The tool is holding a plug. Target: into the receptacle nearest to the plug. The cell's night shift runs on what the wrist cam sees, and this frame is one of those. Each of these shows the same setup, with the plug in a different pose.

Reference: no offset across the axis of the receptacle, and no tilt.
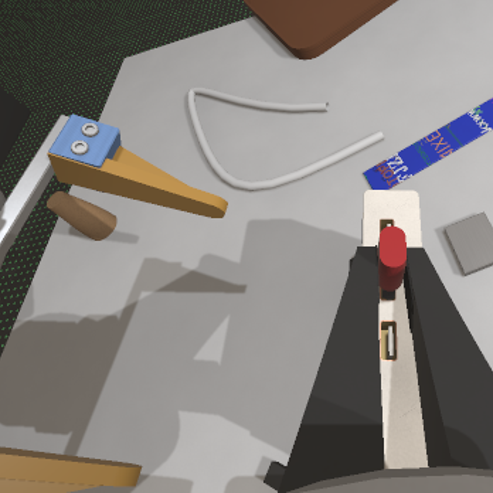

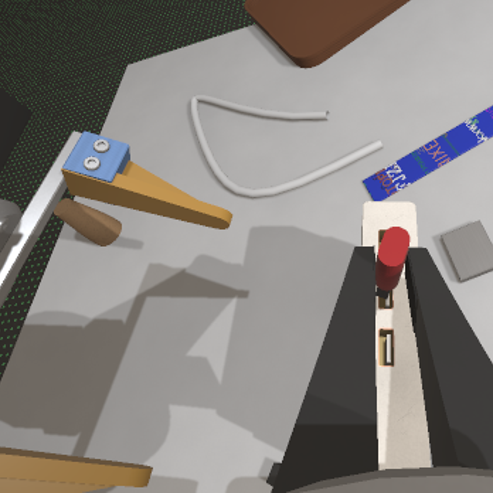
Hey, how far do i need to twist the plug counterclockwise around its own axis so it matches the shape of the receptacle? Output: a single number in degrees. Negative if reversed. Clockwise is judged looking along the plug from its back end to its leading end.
+19.1
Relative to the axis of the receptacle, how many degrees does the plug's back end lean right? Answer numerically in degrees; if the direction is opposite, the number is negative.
+1.5
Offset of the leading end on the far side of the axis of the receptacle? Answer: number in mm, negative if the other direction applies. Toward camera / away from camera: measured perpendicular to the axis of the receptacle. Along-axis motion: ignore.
+0.3
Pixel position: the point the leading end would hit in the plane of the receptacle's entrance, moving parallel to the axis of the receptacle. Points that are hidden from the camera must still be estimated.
(385, 291)
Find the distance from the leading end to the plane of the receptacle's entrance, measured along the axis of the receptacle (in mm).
9.6 mm

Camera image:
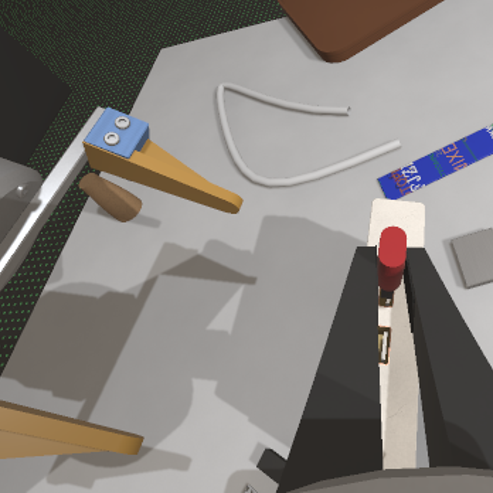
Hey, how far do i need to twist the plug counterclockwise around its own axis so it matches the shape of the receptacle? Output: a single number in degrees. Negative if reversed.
0.0
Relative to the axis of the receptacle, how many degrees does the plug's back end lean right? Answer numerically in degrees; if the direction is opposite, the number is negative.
0.0
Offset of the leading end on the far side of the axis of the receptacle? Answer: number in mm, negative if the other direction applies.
-0.2
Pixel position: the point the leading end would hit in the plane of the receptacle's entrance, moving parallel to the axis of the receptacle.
(386, 290)
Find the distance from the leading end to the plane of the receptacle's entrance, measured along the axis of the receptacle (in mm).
8.6 mm

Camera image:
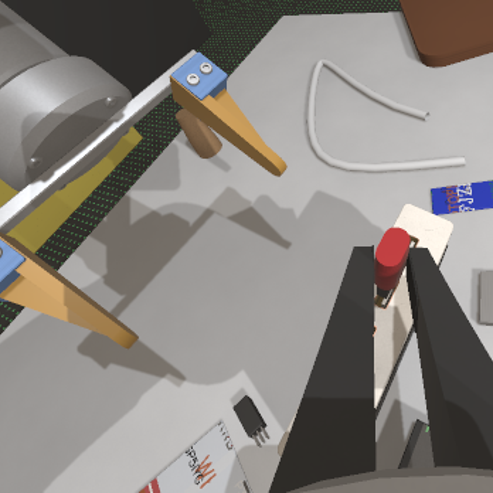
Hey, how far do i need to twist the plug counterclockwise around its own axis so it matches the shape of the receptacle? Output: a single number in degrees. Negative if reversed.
0.0
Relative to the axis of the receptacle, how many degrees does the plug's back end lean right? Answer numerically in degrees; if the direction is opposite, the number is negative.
0.0
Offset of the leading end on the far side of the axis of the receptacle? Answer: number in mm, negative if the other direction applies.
0.0
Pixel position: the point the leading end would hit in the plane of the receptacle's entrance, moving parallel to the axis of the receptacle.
(386, 292)
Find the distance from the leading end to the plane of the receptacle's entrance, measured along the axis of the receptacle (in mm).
10.8 mm

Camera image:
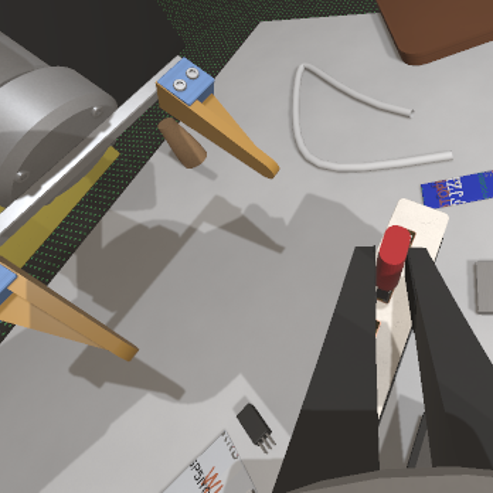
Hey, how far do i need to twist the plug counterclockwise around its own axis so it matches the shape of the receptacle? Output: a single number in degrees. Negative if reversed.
-5.5
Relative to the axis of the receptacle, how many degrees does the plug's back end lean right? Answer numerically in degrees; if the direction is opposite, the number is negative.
+2.4
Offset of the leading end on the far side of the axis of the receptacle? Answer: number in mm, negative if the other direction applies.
-2.9
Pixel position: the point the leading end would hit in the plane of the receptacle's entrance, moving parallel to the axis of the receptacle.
(384, 293)
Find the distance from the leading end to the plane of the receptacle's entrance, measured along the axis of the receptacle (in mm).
10.3 mm

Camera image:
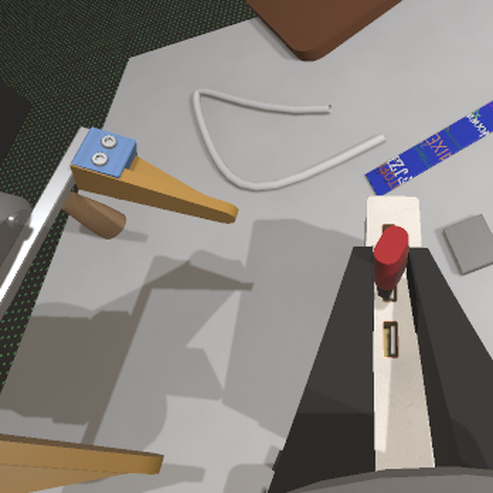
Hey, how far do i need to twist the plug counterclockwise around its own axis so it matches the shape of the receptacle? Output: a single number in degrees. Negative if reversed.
+28.5
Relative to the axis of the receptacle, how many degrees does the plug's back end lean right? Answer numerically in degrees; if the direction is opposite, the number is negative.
-2.4
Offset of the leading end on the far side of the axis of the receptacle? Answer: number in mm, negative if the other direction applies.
-3.3
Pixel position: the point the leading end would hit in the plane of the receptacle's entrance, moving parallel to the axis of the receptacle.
(388, 293)
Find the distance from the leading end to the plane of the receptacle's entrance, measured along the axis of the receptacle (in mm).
11.2 mm

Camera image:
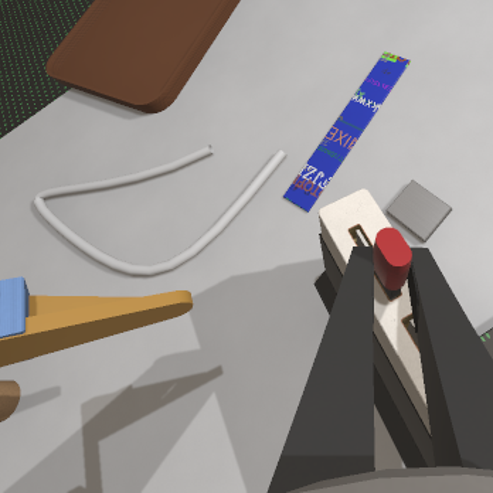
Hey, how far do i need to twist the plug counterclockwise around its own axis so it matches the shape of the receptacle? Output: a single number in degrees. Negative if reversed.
0.0
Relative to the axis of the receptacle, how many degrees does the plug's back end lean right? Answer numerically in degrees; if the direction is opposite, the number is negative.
+0.5
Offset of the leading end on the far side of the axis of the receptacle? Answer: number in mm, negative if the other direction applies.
+0.1
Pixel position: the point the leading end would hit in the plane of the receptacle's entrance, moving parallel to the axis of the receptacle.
(386, 282)
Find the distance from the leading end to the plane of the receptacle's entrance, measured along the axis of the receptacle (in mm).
0.2 mm

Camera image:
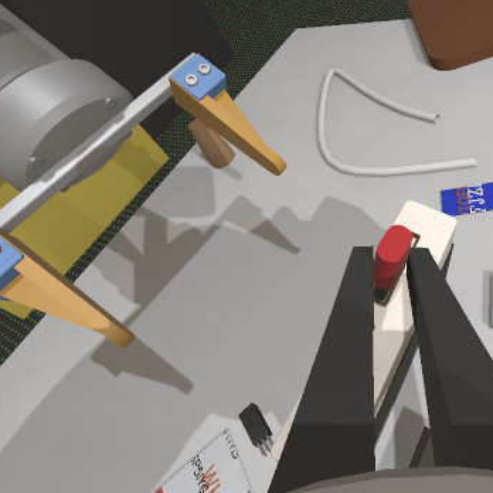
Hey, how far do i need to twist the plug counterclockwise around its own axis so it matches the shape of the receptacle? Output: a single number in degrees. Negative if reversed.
+2.6
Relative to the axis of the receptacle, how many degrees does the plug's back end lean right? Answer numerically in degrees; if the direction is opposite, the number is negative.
+5.8
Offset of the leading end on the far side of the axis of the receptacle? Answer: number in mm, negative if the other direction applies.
0.0
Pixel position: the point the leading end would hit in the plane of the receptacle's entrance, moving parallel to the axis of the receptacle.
(386, 289)
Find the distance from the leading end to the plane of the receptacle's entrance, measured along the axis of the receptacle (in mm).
4.4 mm
